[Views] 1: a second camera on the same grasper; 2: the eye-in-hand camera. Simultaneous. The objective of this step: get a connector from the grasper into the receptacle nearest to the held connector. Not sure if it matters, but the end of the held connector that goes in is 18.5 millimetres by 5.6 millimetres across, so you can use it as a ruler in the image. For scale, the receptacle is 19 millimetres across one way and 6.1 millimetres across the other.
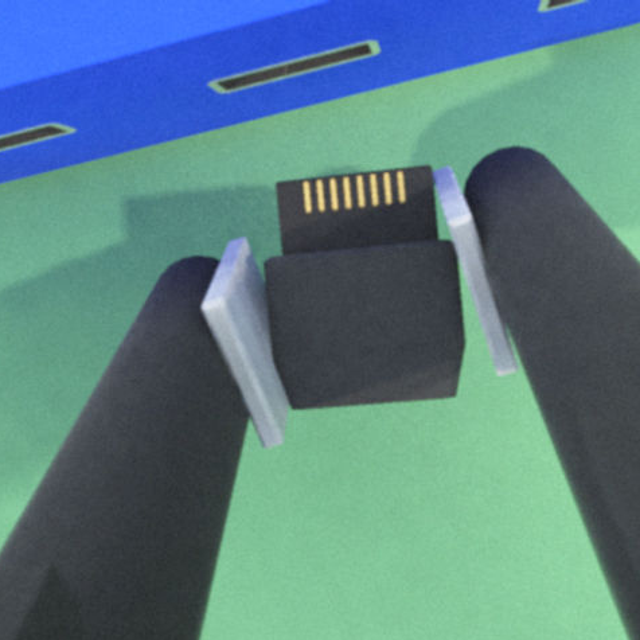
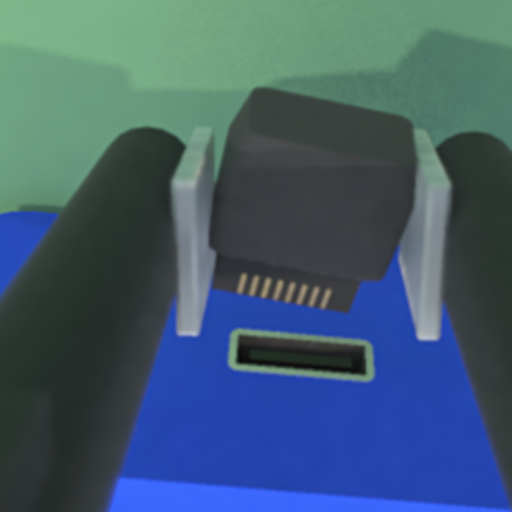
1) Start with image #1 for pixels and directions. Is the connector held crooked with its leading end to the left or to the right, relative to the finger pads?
right
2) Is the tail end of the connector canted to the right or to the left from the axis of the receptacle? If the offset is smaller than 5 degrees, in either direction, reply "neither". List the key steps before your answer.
Leading end at (354, 175)
20 mm back along its center line: (370, 341)
If it were straight, that would be at (390, 338)
The difference has a component of 20.9 px to the left
At about 8.29 px/mm, that's 20.9 / 8.29 = 2.5 mm
Its tail end leans asin(2.5 / 20) = 7° that way, so its leading end points to the right
=> left
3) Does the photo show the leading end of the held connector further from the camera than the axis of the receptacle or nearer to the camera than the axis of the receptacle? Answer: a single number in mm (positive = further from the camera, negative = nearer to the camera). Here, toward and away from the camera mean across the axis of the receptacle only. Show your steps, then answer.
Image #1: leading end at (354, 175), receptacle at (295, 67)
Image #2: leading end at (280, 287), receptacle at (301, 354)
Let g be the gap along the axis, d the offset away from image #1's camera, and s the offset to the right in image #1
s ≈ 4.2 mm
In image #1 it looks 13.8 mm out along the axis: 0.98 g + 0.22 d = 13.8
In image #2 it looks 8.3 mm out along the axis: 0.69 g + 0.73 d - 0.01 s = 8.3
Solving: g = 14.6 mm, d = -2.4 mm
=> -2.4
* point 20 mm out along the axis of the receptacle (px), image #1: (330, 227)
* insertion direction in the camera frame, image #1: [-0.22, -0.98, -0.04]
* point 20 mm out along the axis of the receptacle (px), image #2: (319, 251)
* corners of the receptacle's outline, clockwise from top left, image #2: (237, 333), (365, 345), (367, 376), (235, 364)
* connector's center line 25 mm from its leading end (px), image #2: (329, 139)
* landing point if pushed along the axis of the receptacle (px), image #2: (270, 362)
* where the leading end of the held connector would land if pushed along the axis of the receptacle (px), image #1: (328, 55)
